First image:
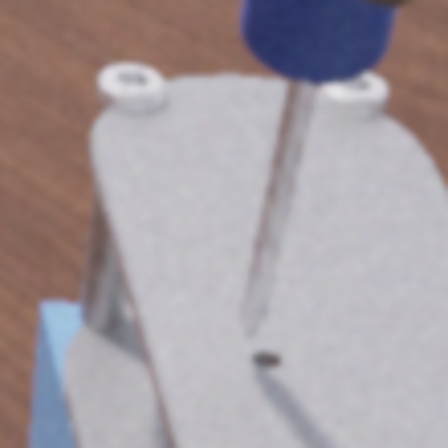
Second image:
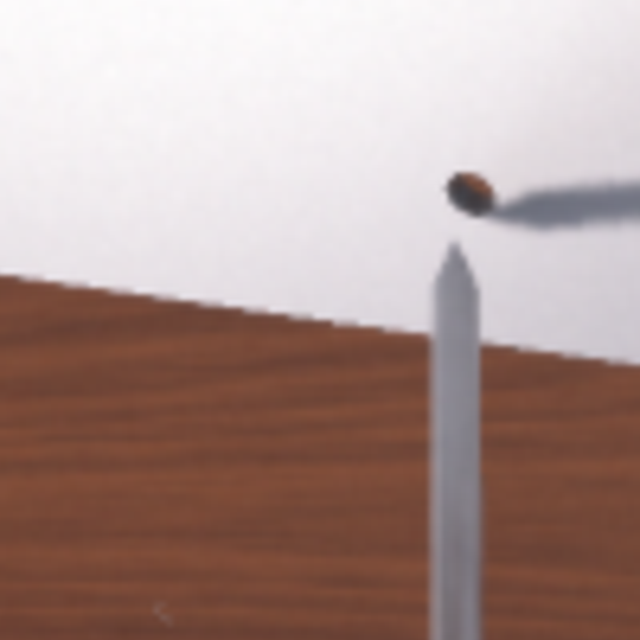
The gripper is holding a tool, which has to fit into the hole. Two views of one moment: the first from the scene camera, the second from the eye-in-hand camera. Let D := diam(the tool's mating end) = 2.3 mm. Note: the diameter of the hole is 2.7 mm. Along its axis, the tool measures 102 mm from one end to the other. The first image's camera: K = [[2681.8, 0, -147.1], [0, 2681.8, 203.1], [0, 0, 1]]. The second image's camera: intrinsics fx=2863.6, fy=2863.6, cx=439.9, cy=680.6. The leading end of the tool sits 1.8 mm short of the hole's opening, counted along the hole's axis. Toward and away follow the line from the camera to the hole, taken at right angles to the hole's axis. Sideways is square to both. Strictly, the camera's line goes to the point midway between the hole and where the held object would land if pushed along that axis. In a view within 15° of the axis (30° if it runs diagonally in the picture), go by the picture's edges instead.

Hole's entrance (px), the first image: x=266, y=359
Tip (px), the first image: x=247, y=339
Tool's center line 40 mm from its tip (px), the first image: x=314, y=30
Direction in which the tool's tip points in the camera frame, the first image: [-0.01, 0.61, 0.79]
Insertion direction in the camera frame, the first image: [-0.06, 0.86, 0.51]
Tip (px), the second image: x=454, y=243
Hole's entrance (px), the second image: x=471, y=194
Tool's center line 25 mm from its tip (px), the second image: x=457, y=607
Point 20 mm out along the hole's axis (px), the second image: x=313, y=446
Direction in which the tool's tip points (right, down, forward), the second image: [0.00, -0.75, 0.66]
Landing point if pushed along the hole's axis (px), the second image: x=467, y=222
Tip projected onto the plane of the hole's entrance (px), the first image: x=245, y=356

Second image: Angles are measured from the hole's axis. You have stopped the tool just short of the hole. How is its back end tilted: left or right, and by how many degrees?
Right, 20°

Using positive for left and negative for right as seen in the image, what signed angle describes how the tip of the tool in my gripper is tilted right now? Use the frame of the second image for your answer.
20°

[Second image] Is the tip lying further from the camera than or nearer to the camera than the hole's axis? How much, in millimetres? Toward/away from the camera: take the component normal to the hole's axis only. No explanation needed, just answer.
Further, 2 mm

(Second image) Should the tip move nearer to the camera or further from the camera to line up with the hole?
Nearer

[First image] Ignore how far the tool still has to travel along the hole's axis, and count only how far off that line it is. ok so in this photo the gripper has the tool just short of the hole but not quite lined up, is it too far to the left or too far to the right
too far to the left
